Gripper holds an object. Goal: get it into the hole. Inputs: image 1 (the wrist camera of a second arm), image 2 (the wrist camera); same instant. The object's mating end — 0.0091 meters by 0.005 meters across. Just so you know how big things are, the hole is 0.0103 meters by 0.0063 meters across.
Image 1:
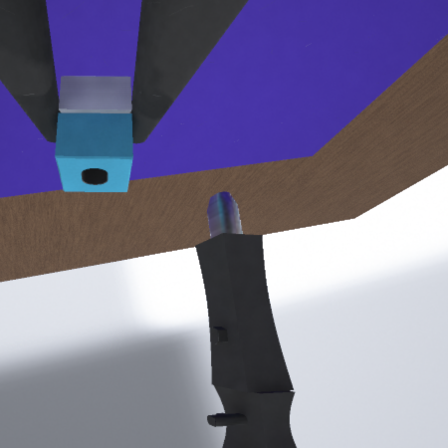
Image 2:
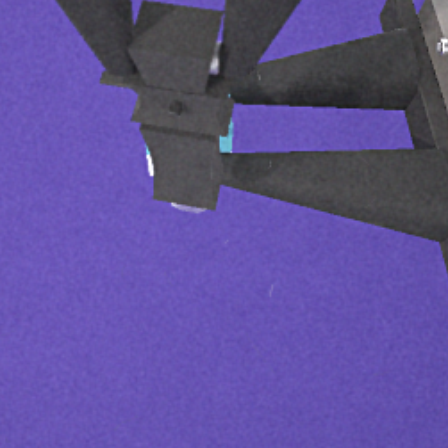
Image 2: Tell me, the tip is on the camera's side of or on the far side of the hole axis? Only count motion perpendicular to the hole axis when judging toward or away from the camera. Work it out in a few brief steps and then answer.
Image 2: tip at x=190, y=204, hole at x=186, y=99
Image 1: tip at x=219, y=195, hole at x=94, y=177
Let g be the gap along the axis, d the offset away from image 2's camera, and s the offset to the right in image 2
s ≈ -0.1 mm
In image 2 it looks -23.2 mm out along the axis: 0.55 g + 0.83 d = -23.2
In image 1 it looks 4.0 mm out along the axis: 0.92 g + 0.01 d - 0.39 s = 4.0
Solving: g = 4.6 mm, d = -31.0 mm
Final answer: camera's side
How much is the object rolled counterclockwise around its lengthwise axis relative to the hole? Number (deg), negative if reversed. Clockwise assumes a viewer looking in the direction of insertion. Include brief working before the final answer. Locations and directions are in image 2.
Across its tip, its midline runs from x=177, y=202 to x=203, y=207
Matched to the hole, that would run from x=177, y=205 to x=204, y=204
So it's rolled about 14° clockwise
Final answer: -14
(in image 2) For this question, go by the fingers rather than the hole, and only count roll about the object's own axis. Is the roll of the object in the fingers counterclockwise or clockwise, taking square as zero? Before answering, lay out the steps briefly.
Across its tip, its midline runs from x=177, y=202 to x=203, y=207
Square in the fingers, that would run from x=177, y=204 to x=204, y=204
So it's rolled about 11° clockwise
Final answer: clockwise
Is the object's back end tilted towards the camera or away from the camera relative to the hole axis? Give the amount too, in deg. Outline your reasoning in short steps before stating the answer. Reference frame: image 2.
If it were straight, the object would be seen about 25° from end-on
It's seen about 23° from end-on
Its back end leans 25 - 23 = 2° towards the camera, so its tip points away from the camera
Final answer: towards, 2 degrees
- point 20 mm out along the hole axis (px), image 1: x=92, y=258
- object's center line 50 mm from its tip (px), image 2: x=180, y=78
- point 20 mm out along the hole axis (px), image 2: x=185, y=51
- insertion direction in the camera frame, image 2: [0.02, 0.57, 0.82]
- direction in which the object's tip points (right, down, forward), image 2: [0.04, 0.55, 0.84]
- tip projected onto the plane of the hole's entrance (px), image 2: x=190, y=213
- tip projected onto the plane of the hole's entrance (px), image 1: x=217, y=179
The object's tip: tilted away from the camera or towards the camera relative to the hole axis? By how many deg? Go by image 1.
towards, 1 degree
